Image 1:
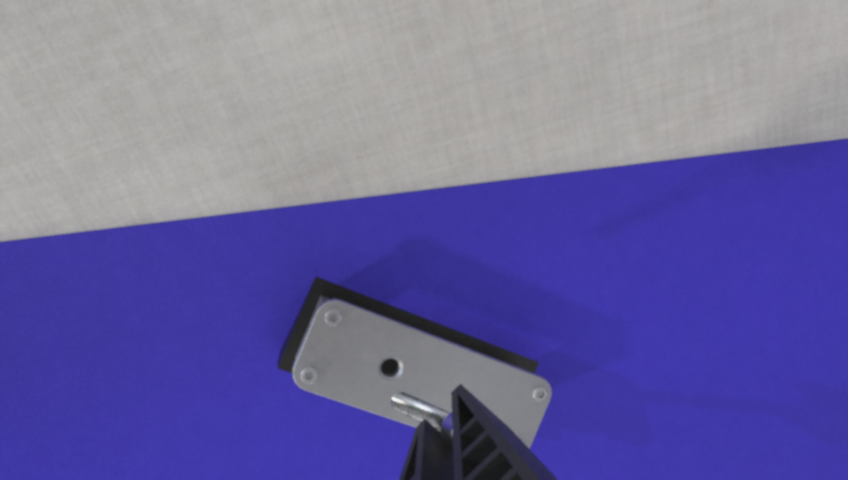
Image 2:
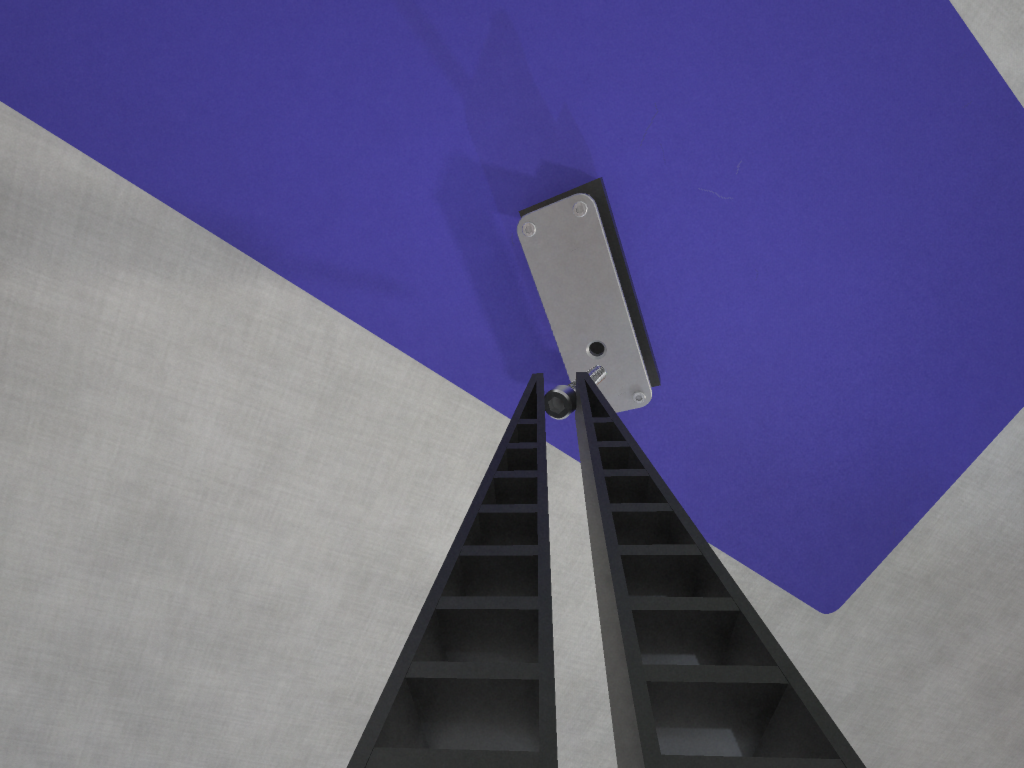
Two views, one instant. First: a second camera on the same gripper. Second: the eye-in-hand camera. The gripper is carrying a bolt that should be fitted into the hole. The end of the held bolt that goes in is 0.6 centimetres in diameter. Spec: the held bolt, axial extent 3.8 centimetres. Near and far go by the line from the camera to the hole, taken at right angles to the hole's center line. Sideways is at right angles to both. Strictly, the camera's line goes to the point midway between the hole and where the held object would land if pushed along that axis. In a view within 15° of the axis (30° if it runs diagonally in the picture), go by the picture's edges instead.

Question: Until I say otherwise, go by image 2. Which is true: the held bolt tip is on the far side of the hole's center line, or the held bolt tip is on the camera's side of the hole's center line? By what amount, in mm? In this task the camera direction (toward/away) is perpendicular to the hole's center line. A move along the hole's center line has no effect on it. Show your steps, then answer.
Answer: Image 2: leading end at (598, 372), hole at (596, 349)
Image 1: leading end at (399, 401), hole at (390, 368)
Let g be the gap along the axis, d the offset away from image 2's camera, and s the offset to the right in image 2
s ≈ 2.9 mm
In image 2 it looks 7.7 mm out along the axis: 0.36 g + 0.93 d - 0.02 s = 7.7
In image 1 it looks 9.4 mm out along the axis: 0.33 g - 0.94 d + 0.11 s = 9.4
Solving: g = 24.4 mm, d = -1.1 mm
Final answer: Camera's side, 1.1 mm

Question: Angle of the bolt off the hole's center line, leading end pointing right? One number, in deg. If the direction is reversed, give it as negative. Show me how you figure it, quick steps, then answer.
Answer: Leading end at (598, 372)
30 mm back along its center line: (567, 396)
If it were straight, that would be at (590, 411)
The difference has a component of 25.8 px left
At about 3.31 px/mm, that's 25.8 / 3.31 = 7.8 mm
Its back end leans asin(7.8 / 30) = 15° that way, so its leading end points right
Final answer: 15

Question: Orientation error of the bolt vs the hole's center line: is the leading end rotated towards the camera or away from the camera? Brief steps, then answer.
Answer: Leading end at (598, 372)
30 mm back along its center line: (567, 396)
If it were straight, that would be at (590, 411)
The difference has a component of 7.0 px towards the camera
At about 2.88 px/mm, that's 7.0 / 2.88 = 2.4 mm
Its back end leans asin(2.4 / 30) = 5° that way, so its leading end points away from the camera
Final answer: Away
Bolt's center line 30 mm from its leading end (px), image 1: (451, 426)
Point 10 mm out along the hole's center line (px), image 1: (396, 377)
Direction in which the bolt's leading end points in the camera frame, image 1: [-0.46, 0.00, 0.89]
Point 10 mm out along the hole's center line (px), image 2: (594, 358)
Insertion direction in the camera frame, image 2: [0.26, -0.42, 0.87]
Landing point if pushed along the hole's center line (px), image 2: (604, 349)
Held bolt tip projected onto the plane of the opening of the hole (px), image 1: (385, 376)

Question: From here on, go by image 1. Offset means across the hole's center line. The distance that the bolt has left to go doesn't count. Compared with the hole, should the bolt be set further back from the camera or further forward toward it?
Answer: Further forward

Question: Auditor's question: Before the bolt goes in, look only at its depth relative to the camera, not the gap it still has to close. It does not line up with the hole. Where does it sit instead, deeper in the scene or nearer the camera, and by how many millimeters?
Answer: Deeper in the scene, 1.5 mm

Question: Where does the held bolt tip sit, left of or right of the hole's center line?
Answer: Left

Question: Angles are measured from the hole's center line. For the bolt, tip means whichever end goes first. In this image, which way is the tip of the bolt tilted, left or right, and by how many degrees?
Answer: Left, 16 degrees

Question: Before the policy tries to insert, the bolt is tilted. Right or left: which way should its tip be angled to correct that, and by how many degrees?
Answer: Right, 16 degrees
